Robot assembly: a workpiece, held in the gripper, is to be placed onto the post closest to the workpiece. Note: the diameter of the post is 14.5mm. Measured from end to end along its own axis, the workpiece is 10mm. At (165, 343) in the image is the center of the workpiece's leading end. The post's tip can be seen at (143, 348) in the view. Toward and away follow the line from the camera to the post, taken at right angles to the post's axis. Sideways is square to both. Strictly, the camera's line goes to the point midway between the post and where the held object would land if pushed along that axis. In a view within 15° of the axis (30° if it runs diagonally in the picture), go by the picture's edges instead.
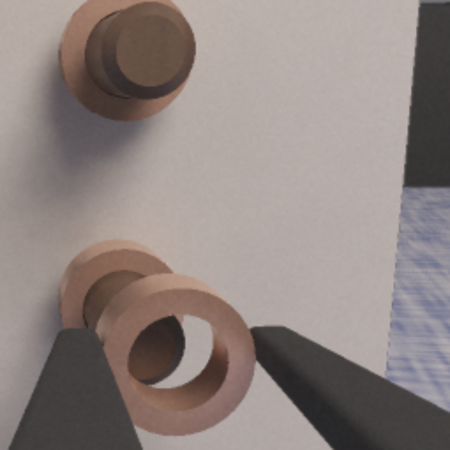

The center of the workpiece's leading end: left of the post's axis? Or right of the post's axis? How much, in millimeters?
3.5 mm right

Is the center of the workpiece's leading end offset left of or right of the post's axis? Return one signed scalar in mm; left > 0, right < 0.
-3.5
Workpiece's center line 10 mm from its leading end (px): (177, 362)
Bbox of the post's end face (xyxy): [111, 317, 175, 379]
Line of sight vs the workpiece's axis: 20°
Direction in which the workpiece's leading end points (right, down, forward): [-0.02, -0.23, 0.97]

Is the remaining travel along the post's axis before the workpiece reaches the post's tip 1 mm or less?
Yes
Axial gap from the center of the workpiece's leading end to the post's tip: 0.2 mm
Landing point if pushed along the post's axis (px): (165, 343)
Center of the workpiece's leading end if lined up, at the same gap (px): (143, 348)
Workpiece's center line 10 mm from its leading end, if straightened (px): (177, 362)
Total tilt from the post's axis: 0°
